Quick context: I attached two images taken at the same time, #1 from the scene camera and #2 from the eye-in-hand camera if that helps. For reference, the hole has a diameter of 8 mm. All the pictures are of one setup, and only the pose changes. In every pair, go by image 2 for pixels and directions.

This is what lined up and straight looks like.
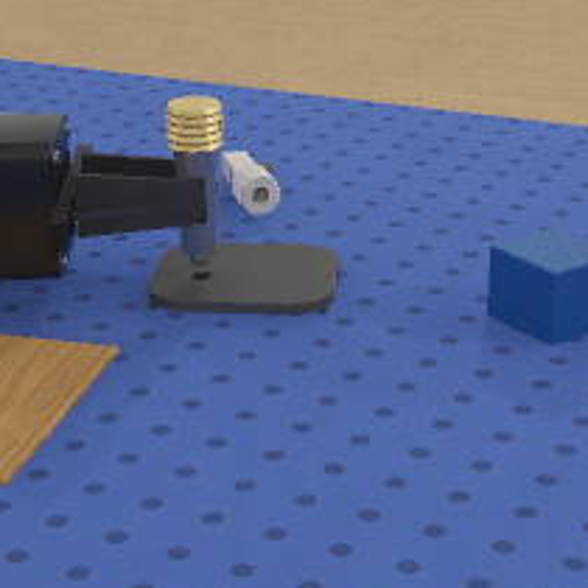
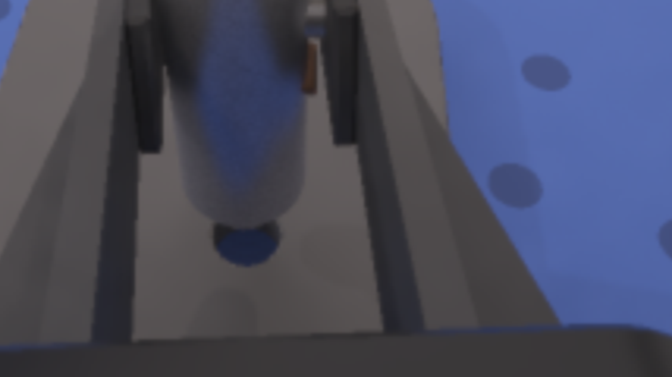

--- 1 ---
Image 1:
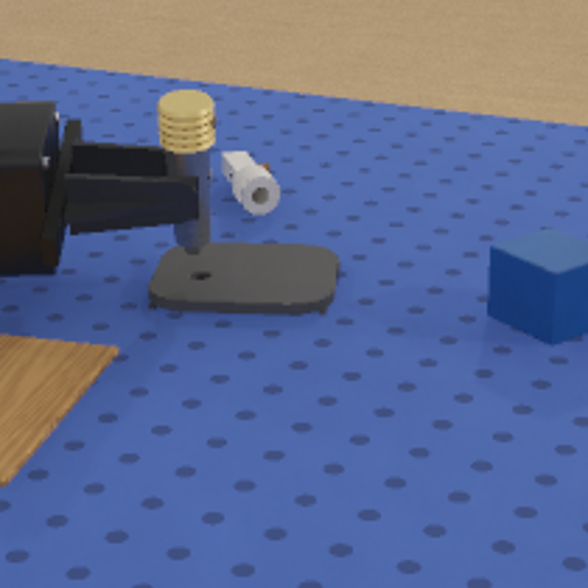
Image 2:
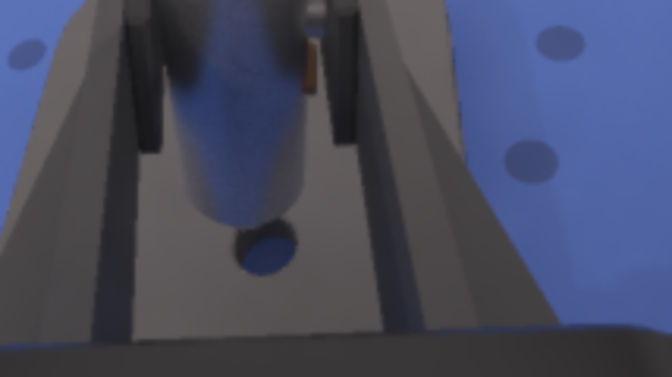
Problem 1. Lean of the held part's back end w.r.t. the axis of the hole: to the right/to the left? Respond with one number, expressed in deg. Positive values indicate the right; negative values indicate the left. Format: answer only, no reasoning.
11
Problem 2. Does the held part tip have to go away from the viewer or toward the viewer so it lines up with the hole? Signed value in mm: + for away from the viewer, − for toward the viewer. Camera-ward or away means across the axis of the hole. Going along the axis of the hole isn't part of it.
2
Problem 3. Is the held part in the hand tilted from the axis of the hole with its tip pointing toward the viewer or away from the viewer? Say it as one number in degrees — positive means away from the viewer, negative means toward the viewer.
3
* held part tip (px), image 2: (244, 204)
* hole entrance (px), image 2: (264, 243)

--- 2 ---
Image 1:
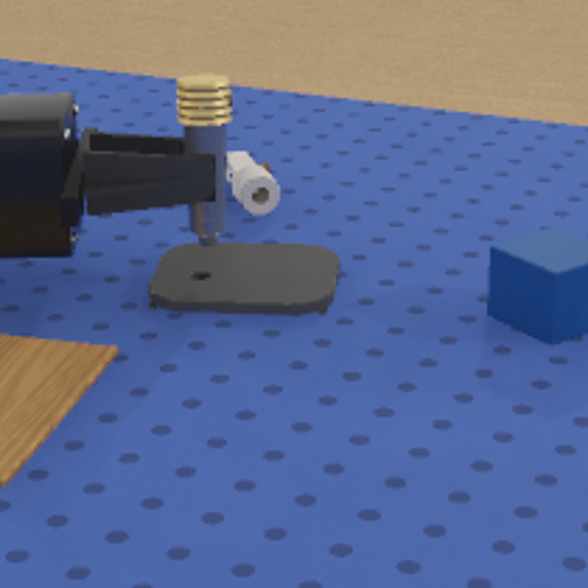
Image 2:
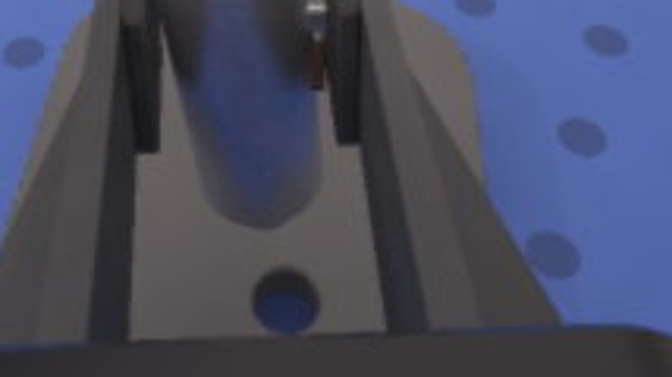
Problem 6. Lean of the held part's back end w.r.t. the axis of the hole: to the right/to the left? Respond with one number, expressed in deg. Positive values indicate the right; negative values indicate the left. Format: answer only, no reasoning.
-6
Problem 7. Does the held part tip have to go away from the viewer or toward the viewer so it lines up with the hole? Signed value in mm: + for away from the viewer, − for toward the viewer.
-3
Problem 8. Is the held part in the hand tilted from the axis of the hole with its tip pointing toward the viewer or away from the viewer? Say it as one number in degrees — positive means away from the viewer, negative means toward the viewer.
0
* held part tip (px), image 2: (266, 204)
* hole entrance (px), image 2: (286, 299)
